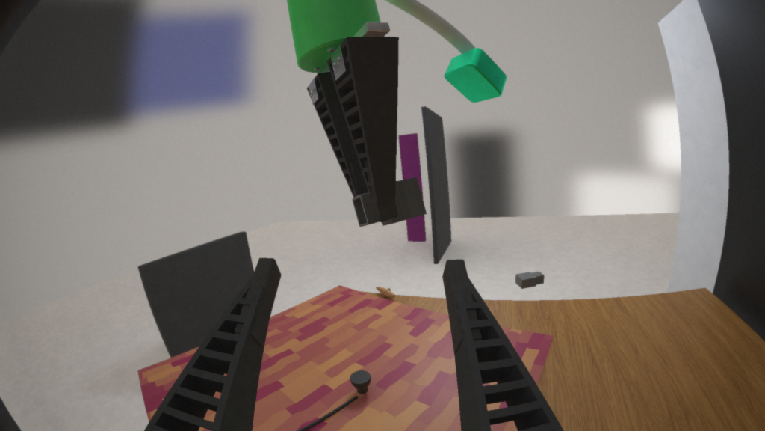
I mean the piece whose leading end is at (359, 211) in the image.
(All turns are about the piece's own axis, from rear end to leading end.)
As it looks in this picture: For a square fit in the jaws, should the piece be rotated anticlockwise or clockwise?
clockwise
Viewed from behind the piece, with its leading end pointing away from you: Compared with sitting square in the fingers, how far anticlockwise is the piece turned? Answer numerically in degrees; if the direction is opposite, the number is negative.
-14
